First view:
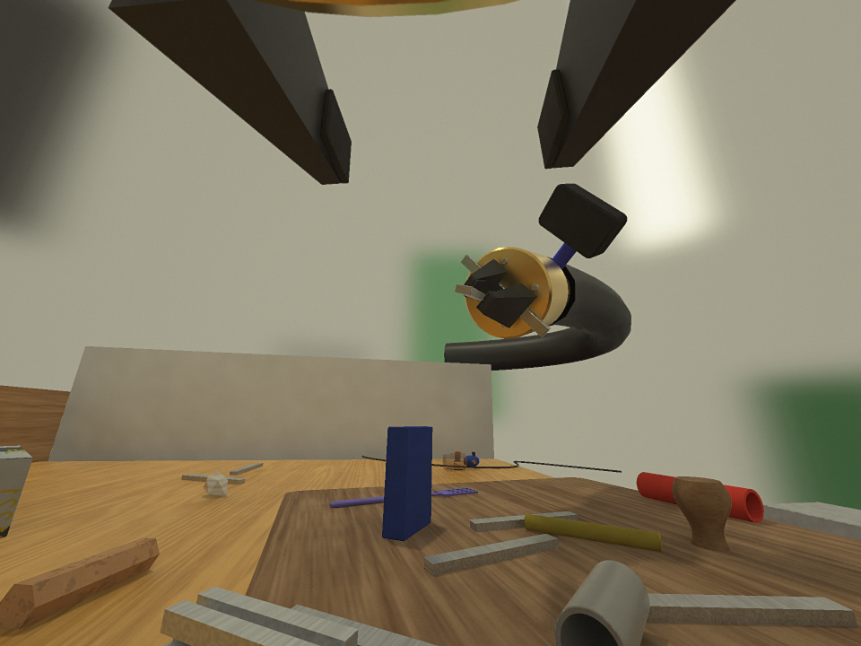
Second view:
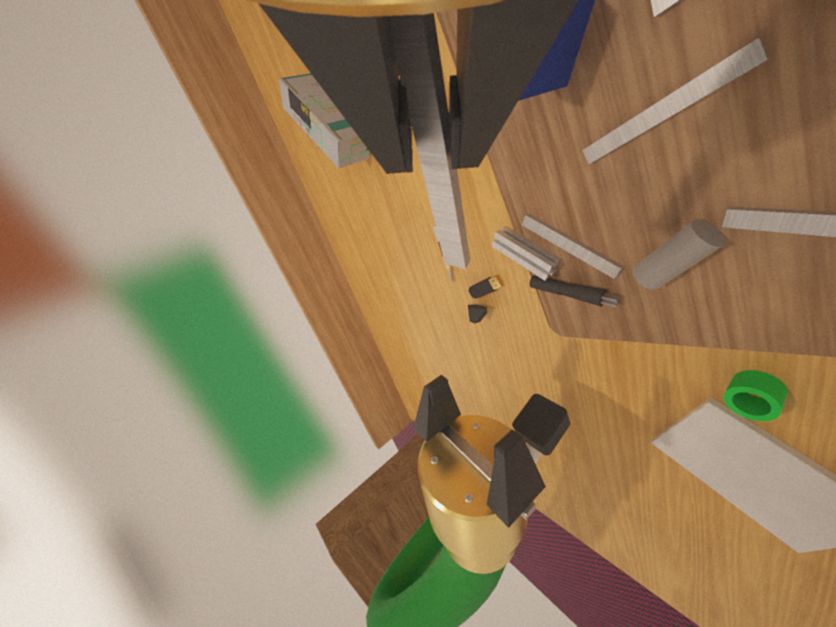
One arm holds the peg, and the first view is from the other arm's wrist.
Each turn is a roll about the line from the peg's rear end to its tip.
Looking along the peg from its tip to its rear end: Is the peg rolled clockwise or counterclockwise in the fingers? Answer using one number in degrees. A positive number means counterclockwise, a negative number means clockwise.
30
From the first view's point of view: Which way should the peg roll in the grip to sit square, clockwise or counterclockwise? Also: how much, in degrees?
clockwise, 30°
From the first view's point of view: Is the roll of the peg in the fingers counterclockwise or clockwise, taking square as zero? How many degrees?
counterclockwise, 30°
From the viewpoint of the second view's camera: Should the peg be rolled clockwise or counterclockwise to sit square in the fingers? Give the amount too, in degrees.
counterclockwise, 30°
